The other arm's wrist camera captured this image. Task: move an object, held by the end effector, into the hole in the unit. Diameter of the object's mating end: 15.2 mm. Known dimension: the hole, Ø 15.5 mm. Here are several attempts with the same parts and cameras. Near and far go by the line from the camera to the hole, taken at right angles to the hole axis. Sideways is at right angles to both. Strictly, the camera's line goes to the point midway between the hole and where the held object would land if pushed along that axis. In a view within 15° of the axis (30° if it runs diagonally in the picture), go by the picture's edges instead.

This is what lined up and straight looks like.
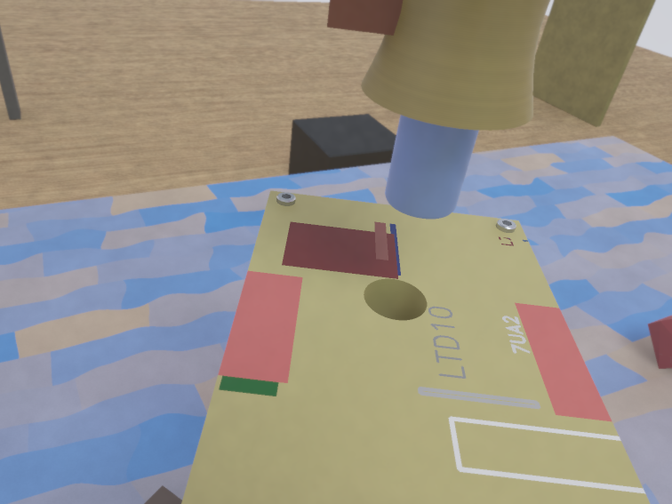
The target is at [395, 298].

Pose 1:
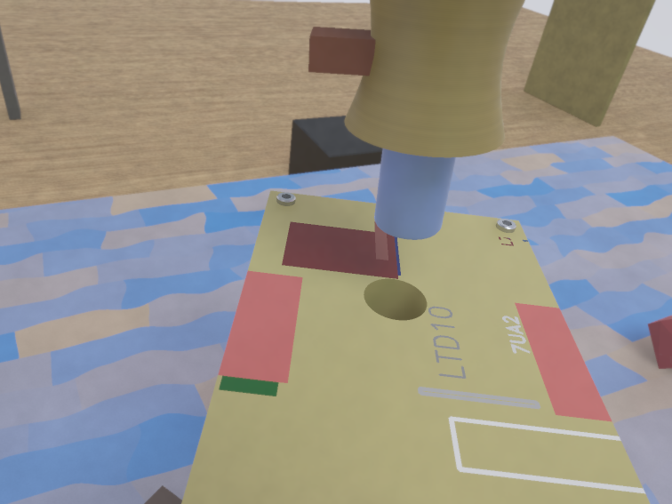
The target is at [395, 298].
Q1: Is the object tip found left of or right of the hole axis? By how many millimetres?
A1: Left, 1.5 mm
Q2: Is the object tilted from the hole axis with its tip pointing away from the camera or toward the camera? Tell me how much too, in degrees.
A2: Toward, 1 degree

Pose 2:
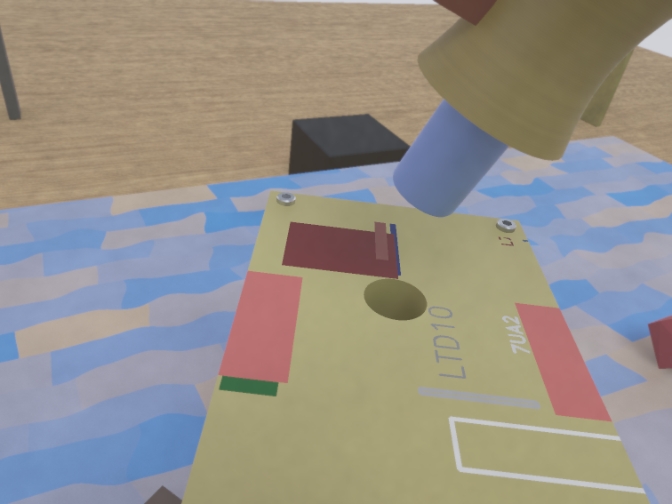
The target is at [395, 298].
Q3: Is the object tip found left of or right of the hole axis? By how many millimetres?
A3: Right, 0.1 mm
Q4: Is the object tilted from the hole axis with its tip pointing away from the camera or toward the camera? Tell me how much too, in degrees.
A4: Away, 1 degree

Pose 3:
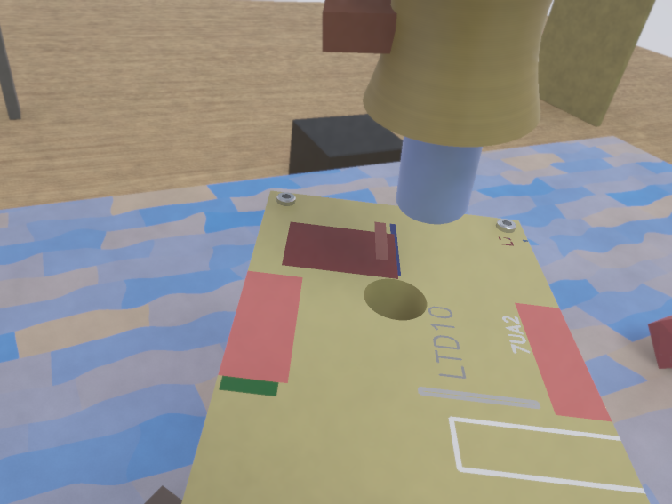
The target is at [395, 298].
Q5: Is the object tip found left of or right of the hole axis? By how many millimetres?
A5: Right, 2.5 mm
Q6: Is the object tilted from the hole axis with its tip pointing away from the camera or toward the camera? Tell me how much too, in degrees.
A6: Away, 7 degrees

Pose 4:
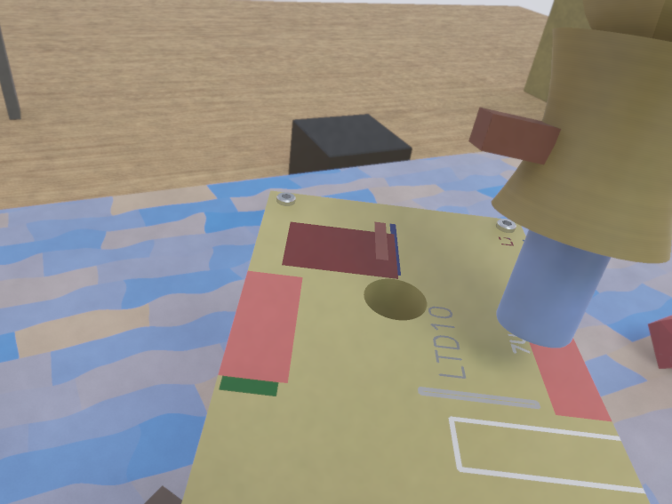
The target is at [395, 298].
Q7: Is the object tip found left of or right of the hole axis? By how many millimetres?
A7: Right, 29.7 mm
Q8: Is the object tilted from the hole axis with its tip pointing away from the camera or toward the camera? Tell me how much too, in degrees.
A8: Toward, 14 degrees

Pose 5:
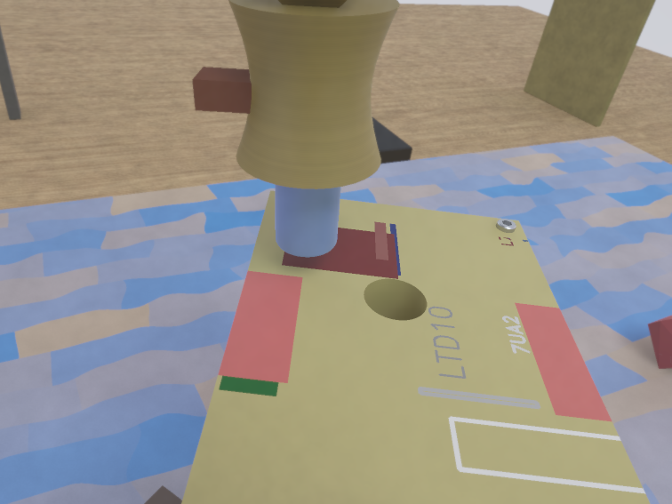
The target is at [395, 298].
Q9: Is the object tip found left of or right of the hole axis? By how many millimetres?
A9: Left, 23.9 mm
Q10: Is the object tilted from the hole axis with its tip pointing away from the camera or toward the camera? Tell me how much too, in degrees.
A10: 0 degrees

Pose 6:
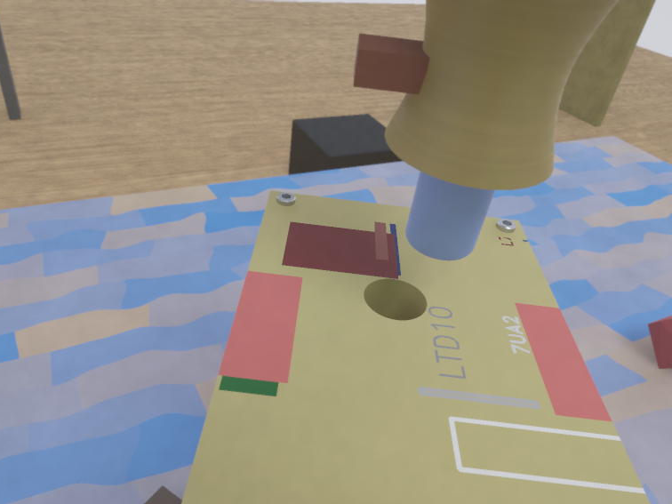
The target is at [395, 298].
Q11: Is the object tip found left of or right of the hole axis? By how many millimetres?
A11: Right, 6.1 mm
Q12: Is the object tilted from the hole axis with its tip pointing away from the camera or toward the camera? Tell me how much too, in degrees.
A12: Away, 3 degrees

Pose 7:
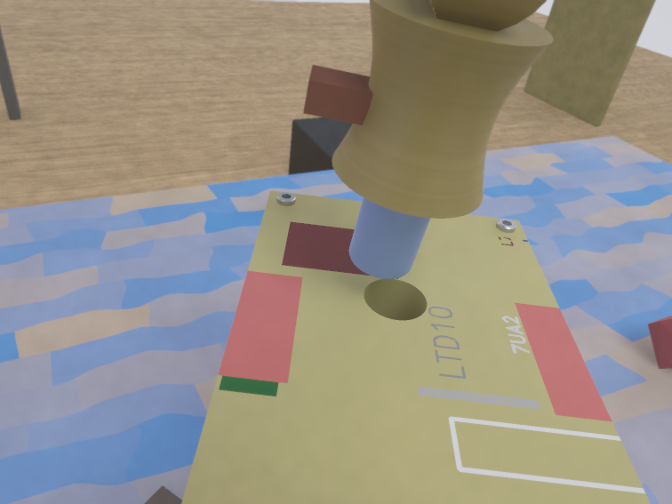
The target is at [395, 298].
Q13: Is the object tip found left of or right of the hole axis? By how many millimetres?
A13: Left, 5.6 mm
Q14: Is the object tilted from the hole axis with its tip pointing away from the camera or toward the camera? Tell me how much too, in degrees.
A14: Away, 1 degree
